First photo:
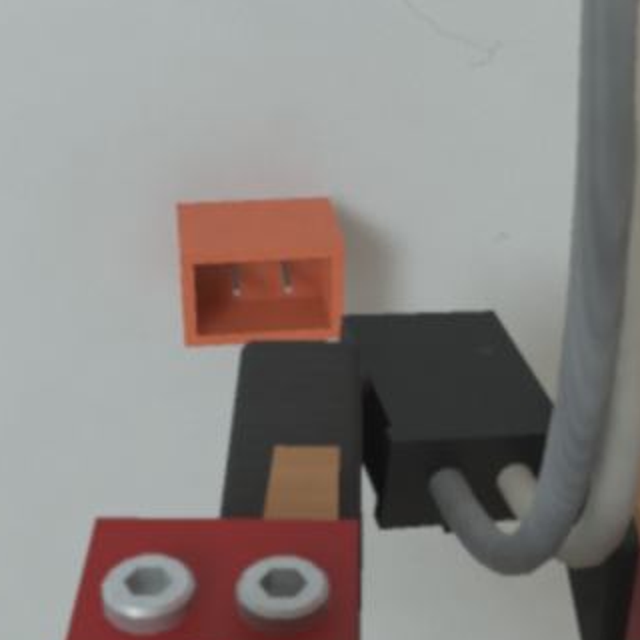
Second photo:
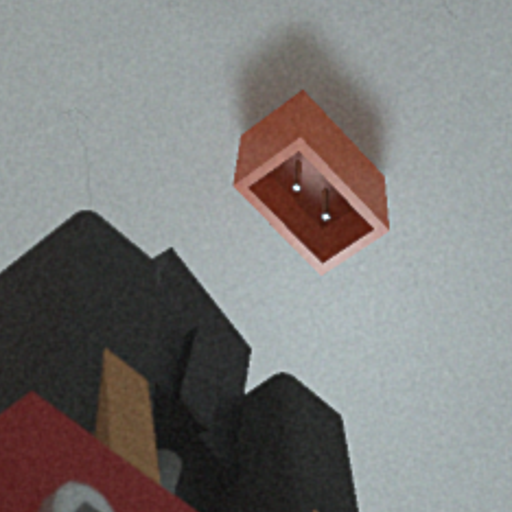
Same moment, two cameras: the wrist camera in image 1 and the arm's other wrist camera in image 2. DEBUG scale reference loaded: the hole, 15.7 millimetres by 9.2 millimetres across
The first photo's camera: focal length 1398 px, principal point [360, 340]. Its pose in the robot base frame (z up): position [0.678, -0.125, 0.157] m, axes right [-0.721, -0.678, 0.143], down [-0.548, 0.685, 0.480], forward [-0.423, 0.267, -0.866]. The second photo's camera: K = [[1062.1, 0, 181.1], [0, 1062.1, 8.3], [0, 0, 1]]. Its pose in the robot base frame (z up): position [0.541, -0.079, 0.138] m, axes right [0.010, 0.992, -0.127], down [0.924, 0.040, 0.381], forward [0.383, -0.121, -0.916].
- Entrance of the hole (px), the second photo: [311, 208]

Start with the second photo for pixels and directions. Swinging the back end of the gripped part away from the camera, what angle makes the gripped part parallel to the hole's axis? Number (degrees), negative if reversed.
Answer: 6

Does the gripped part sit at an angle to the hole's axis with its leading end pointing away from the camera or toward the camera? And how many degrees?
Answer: 6 degrees away

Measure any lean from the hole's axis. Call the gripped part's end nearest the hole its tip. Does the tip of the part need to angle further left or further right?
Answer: Further left

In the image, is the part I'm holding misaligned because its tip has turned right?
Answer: Yes

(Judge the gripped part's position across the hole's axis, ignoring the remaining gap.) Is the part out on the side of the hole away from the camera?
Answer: No

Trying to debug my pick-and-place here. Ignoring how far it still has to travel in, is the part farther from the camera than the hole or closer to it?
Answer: Closer
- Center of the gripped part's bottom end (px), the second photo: [182, 314]
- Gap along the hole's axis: 28.3 mm

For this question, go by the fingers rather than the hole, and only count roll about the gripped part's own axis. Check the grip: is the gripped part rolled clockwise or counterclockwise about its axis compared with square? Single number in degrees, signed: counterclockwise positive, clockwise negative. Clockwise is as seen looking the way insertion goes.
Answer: -5
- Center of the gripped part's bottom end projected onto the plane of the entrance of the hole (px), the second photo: [208, 180]
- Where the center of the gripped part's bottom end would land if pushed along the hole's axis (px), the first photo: [368, 228]
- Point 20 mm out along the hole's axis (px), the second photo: [308, 301]
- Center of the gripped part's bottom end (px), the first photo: [412, 349]
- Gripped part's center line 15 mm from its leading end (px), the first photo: [458, 439]
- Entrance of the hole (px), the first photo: [263, 297]
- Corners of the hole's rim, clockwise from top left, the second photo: [247, 187], [299, 150], [374, 229], [322, 264]
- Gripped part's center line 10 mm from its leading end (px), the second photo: [167, 367]
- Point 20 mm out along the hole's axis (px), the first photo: [280, 385]

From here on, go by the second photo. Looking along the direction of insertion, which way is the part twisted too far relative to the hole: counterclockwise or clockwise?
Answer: clockwise

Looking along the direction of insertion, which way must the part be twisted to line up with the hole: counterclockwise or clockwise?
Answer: counterclockwise
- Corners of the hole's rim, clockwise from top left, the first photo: [193, 264], [332, 257], [331, 328], [196, 336]

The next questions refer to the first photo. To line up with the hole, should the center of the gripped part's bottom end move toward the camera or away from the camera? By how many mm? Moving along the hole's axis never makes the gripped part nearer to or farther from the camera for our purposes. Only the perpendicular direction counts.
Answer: 5.0 mm away

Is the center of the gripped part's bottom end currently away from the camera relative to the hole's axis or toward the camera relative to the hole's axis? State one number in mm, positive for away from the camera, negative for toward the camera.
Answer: -5.0

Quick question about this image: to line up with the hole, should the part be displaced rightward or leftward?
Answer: It should be displaced leftward.

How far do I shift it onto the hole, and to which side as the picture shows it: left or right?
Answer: 13.5 mm to the left
